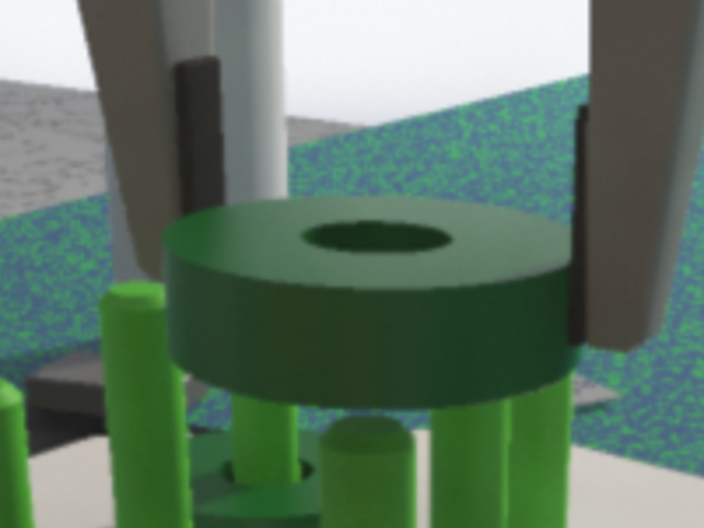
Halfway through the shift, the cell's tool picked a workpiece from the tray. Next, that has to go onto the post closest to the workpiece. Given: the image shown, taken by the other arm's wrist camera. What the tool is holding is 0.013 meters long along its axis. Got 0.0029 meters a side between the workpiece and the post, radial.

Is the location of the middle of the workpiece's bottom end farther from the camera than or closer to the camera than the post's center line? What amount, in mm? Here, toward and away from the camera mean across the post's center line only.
Farther, 2.4 mm
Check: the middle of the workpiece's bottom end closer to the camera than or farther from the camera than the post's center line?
Farther
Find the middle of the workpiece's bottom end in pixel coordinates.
[377, 349]
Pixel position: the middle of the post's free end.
[367, 424]
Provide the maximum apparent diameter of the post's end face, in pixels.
69 px
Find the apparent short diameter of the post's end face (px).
22 px
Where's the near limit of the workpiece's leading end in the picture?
[379, 411]
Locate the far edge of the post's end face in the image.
[367, 414]
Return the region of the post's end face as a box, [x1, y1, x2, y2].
[332, 414, 402, 435]
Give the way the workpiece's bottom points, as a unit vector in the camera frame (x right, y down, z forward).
[-0.04, 0.90, 0.43]
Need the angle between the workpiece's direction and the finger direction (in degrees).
0 deg
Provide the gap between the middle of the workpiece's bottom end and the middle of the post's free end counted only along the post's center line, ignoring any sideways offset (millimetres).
8.5 mm
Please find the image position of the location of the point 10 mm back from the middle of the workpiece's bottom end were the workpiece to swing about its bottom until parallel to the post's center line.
[377, 266]
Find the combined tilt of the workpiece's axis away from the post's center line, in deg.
0 deg
